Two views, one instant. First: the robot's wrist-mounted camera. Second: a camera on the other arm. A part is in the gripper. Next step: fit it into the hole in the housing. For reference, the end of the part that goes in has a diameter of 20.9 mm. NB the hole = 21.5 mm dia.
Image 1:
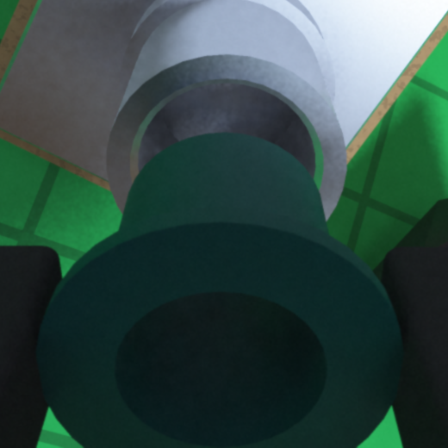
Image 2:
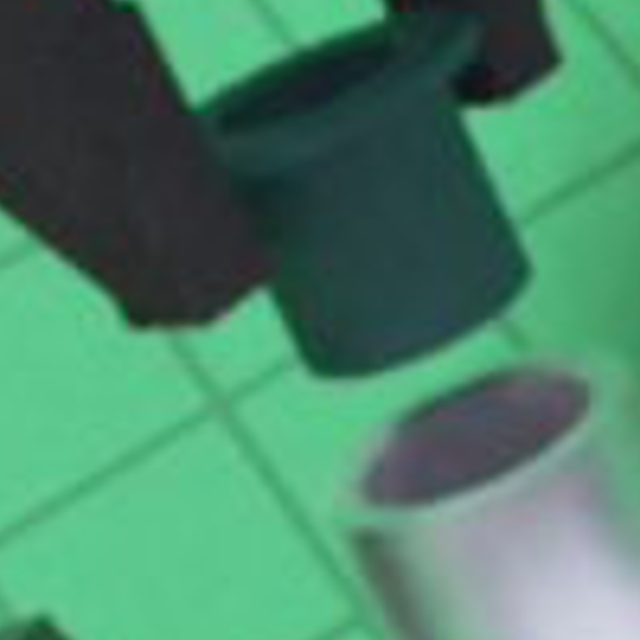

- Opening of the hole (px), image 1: (227, 170)
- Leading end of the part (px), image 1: (224, 222)
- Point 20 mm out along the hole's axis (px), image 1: (226, 269)
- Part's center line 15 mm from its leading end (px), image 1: (222, 316)
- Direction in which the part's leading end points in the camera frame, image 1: [-0.02, -0.50, 0.87]
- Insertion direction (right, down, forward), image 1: [-0.02, -0.49, 0.87]
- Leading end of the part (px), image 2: (418, 315)
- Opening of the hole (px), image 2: (472, 432)
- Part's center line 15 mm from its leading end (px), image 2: (343, 159)
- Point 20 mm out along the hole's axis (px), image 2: (376, 231)
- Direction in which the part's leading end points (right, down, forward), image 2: [0.35, 0.85, 0.38]
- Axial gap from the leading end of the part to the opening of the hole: 11.7 mm
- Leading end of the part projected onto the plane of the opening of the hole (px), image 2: (474, 431)
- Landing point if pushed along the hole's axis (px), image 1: (225, 170)
